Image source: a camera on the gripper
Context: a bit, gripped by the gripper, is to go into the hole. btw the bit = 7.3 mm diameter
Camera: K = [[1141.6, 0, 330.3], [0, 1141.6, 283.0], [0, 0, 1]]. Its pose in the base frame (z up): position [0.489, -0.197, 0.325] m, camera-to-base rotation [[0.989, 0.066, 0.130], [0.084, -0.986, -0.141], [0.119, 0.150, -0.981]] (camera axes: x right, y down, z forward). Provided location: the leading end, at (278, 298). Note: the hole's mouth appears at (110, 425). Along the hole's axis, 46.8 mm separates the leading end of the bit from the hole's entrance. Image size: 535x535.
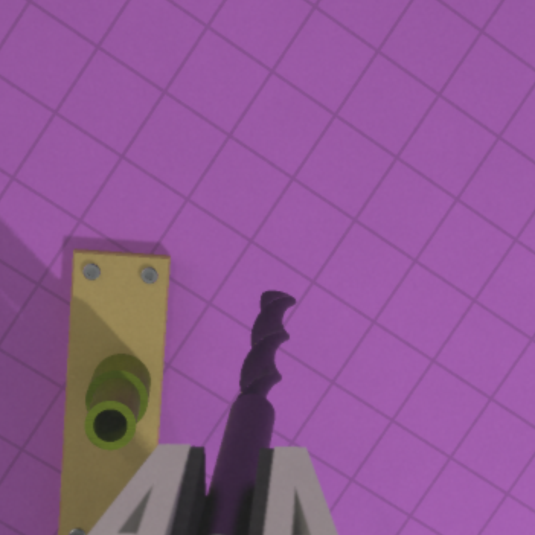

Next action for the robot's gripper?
Tilt the bit's back end 9° right and 11° up in the image, pivoting on its leading end. Shift the bit 38 mm left and 38 mm down in the image. Then push it straight in.
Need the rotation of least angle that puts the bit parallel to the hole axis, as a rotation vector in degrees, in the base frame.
[-12, 8, 0]
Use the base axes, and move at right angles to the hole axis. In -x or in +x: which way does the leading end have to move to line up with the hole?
-x
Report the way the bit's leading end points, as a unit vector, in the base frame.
[0.14, 0.21, -0.97]
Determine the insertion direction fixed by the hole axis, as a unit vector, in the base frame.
[0.00, 0.00, -1.00]
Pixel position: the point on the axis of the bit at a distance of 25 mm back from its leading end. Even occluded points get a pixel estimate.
(267, 347)
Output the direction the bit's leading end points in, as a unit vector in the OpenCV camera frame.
[0.04, -0.34, 0.94]
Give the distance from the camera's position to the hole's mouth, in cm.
28.6 cm
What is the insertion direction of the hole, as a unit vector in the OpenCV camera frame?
[-0.12, -0.15, 0.98]
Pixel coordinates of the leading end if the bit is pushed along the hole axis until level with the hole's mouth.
(264, 267)
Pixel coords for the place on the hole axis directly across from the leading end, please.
(94, 488)
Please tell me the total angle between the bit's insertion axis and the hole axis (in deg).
14
